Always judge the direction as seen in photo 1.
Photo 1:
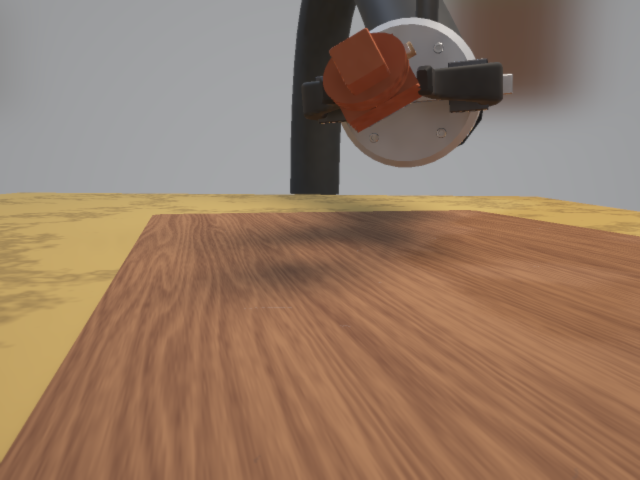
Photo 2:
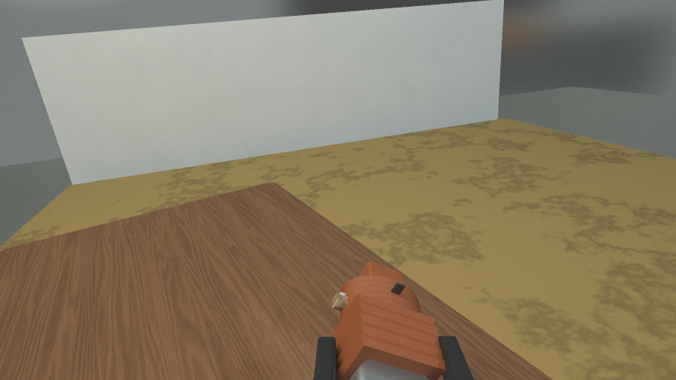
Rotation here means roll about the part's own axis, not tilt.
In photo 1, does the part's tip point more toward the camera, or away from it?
Toward
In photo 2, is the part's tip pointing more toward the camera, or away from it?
Away
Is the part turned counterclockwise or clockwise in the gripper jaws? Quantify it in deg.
Counterclockwise, 26 degrees
